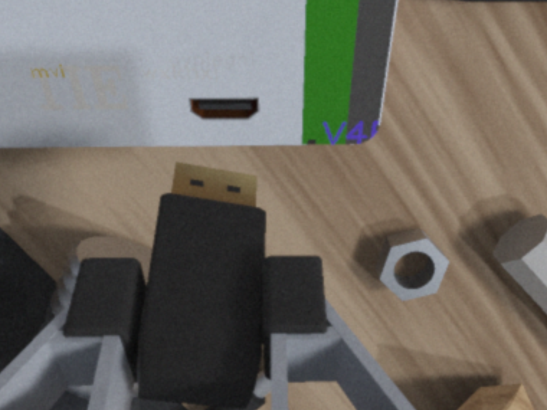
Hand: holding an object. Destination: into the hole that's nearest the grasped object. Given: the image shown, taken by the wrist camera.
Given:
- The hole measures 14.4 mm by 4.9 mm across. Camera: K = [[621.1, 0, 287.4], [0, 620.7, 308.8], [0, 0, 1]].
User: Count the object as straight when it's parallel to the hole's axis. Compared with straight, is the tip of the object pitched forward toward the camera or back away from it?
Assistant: The tip is pitched forward toward the camera.

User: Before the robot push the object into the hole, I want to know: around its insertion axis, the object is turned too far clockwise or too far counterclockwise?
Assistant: Too far clockwise

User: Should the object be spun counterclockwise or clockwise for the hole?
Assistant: Counterclockwise

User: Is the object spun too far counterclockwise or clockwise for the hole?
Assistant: Clockwise

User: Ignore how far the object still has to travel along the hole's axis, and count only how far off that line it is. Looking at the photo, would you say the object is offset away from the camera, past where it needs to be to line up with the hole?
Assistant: No

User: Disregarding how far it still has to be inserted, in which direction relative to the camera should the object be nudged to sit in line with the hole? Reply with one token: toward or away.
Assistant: away

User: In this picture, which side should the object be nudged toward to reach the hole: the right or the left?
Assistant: It should be nudged toward the right.
